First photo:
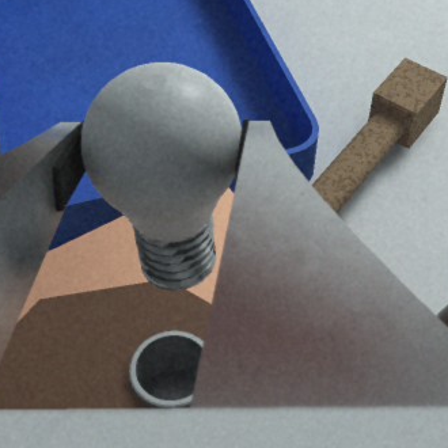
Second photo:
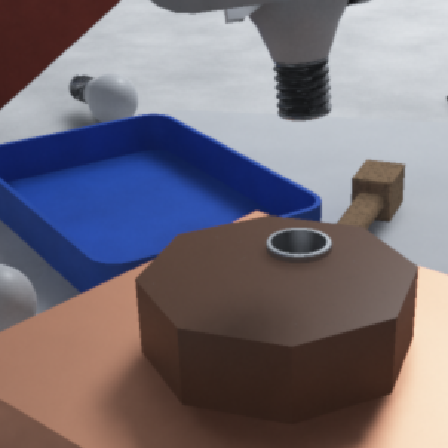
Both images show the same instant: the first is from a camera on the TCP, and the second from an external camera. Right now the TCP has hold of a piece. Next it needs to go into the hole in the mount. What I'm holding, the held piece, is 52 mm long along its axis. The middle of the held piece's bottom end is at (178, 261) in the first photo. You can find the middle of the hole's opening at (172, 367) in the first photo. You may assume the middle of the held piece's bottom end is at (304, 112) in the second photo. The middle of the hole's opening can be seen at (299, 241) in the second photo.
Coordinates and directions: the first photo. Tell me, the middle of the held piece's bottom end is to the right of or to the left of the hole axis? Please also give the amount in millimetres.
2.0 mm right
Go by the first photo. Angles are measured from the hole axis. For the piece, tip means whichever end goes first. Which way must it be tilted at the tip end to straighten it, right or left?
left
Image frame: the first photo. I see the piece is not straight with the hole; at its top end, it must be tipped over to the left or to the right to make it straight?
It must be tipped to the right.
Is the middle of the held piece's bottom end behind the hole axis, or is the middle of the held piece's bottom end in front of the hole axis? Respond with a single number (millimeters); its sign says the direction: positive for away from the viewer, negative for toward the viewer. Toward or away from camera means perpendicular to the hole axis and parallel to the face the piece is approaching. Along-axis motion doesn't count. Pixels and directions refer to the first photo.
+0.9
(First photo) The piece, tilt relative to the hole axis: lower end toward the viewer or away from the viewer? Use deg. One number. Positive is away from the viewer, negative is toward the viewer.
-3
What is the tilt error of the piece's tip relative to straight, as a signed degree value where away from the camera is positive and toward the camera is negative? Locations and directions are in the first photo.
-3°
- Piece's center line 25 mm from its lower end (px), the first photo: (168, 182)
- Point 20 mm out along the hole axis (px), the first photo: (171, 321)
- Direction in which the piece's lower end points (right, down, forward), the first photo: [0.00, 0.75, 0.66]
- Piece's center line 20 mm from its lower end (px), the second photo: (299, 45)
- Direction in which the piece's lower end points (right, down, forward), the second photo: [0.09, 0.86, 0.51]
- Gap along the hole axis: 42.0 mm
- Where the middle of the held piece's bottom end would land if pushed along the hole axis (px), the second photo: (303, 239)
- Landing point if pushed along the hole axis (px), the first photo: (180, 363)
